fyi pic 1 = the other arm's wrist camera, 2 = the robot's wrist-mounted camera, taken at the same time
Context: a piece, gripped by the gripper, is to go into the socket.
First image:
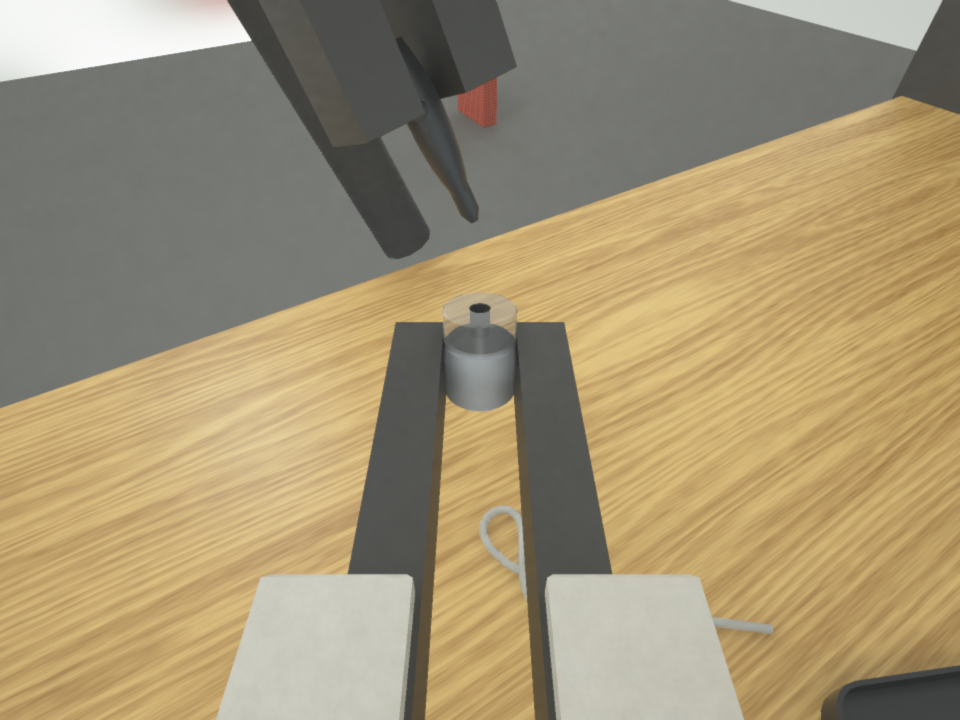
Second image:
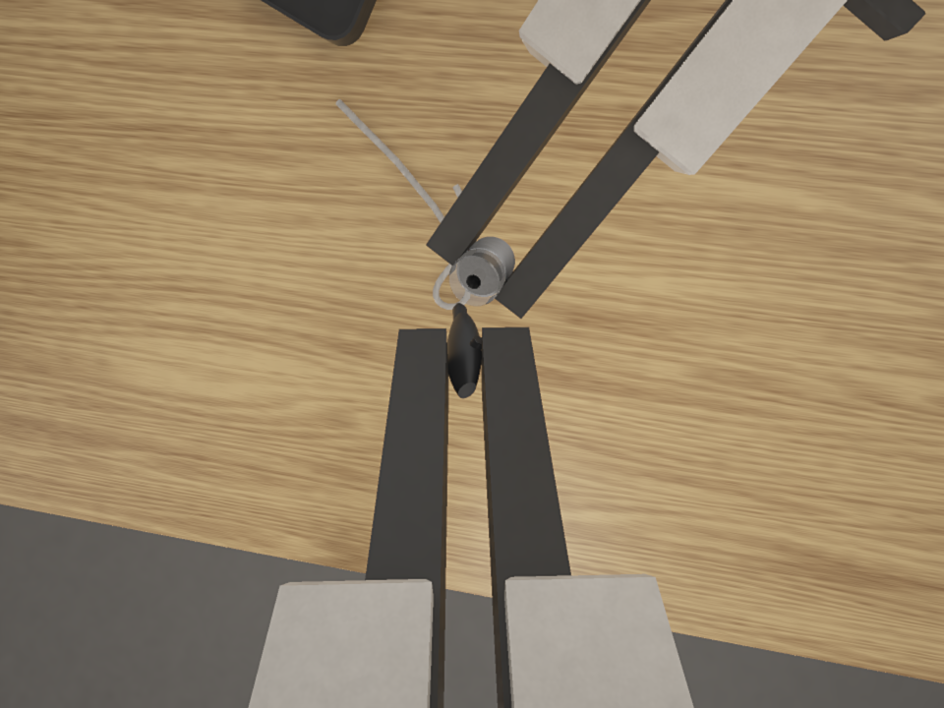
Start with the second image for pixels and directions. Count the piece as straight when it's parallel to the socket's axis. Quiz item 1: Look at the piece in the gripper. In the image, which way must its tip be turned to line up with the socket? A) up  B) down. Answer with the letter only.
B
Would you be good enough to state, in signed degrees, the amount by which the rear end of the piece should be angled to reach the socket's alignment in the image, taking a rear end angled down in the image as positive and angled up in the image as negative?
-12°
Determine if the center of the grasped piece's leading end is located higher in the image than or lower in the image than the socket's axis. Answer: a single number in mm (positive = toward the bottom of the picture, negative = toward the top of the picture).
-0.5
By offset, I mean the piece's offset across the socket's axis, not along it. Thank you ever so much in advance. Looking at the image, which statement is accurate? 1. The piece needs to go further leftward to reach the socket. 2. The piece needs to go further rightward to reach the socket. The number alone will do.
1
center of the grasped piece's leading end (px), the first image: [474, 220]
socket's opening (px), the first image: [479, 308]
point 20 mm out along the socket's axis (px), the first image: [479, 221]
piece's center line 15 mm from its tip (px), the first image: [441, 150]
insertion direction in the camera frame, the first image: [0.00, 0.84, 0.54]
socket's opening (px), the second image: [473, 281]
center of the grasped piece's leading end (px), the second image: [459, 305]
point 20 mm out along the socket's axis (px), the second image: [454, 305]
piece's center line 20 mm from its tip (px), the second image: [463, 350]
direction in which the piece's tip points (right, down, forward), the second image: [-0.07, -0.65, 0.76]
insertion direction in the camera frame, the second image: [0.28, -0.45, 0.85]
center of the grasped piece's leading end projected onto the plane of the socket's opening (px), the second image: [478, 280]
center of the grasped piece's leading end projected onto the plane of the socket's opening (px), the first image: [474, 311]
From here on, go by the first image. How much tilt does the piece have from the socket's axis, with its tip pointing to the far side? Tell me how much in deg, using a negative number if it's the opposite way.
1
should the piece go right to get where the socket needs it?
yes
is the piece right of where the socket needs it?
no
